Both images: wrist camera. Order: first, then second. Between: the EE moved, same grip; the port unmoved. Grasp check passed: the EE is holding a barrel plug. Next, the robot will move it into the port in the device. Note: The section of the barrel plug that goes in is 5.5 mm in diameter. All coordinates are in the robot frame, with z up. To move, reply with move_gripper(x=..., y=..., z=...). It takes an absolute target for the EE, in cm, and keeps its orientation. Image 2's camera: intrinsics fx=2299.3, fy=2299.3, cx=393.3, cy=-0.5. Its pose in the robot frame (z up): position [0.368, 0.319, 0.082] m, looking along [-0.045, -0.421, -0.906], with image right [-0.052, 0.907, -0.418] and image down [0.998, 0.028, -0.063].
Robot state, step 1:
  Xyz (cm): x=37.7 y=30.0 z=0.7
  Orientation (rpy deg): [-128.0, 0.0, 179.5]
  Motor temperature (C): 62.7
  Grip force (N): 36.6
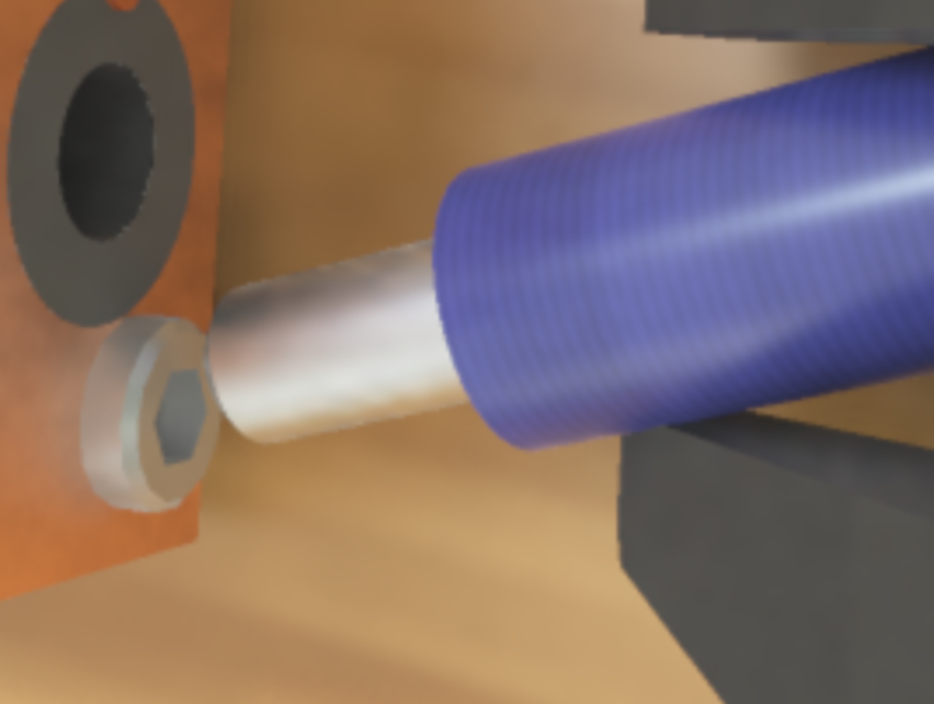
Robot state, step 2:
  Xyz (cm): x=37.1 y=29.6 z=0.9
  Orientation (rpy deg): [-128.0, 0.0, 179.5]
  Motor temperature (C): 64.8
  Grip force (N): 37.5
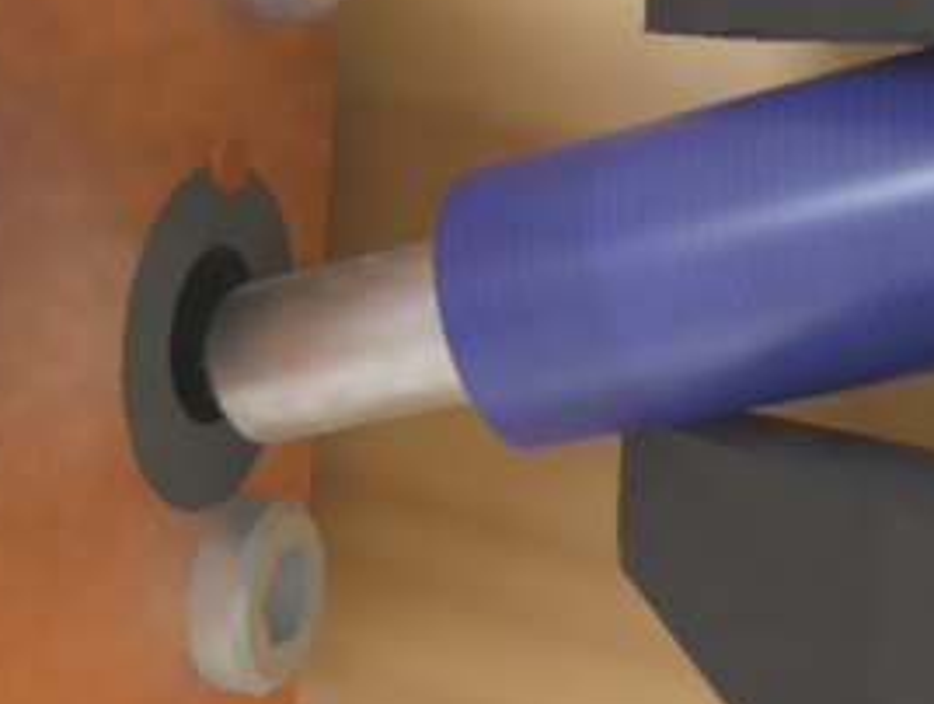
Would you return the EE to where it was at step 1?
move_gripper(x=37.7, y=30.0, z=0.7)
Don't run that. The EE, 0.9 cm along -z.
move_gripper(x=37.1, y=29.6, z=0.0)
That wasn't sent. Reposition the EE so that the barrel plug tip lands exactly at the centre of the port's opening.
move_gripper(x=37.0, y=29.5, z=1.0)
